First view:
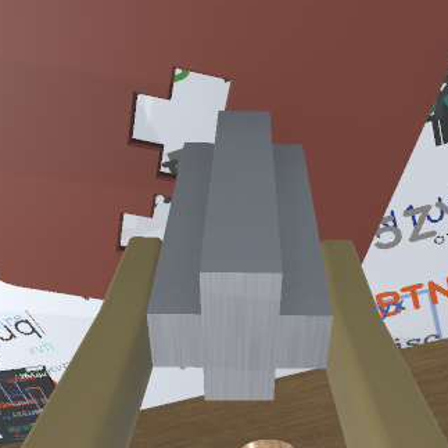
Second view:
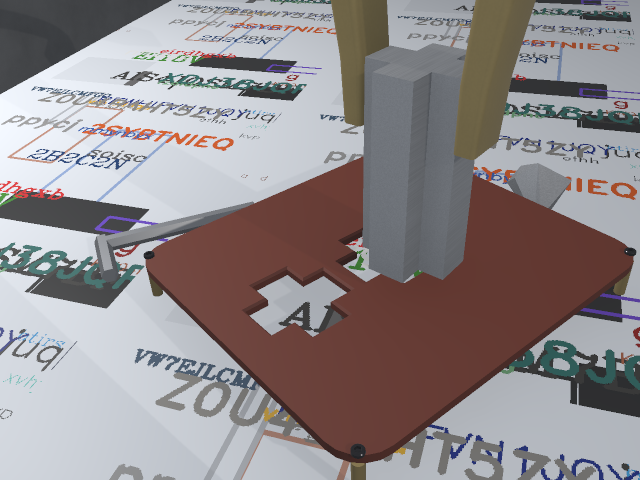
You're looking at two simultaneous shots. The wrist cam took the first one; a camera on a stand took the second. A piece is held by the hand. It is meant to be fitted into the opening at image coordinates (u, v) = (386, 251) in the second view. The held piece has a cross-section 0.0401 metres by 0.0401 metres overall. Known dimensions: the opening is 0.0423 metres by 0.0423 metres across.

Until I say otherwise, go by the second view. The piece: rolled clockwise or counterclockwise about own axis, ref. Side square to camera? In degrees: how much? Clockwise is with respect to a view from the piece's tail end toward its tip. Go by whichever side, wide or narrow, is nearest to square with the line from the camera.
Clockwise, 31°
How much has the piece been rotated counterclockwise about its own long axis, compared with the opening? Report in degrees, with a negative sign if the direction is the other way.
12
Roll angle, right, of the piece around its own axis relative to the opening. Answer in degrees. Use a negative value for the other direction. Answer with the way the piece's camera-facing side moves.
12
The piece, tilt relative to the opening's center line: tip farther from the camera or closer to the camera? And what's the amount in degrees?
Closer, 1°
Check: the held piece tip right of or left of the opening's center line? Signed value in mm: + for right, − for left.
11.4
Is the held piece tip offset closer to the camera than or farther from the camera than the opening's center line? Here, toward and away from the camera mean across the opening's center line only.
Closer
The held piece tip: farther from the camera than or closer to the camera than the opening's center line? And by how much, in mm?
Closer, 15.7 mm
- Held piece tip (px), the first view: (243, 165)
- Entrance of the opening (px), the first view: (193, 131)
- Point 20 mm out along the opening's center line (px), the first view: (188, 158)
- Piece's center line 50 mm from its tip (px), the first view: (241, 251)
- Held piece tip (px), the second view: (411, 253)
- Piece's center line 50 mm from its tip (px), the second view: (418, 147)
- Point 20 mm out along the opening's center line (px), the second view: (386, 215)
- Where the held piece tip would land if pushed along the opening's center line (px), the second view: (410, 273)
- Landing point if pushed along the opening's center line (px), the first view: (243, 150)
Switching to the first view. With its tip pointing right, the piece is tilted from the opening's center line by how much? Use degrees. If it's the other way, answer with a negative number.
0
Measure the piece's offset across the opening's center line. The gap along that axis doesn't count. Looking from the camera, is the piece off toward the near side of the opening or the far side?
Far side
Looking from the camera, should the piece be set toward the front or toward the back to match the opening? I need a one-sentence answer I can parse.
It should be set toward the front.
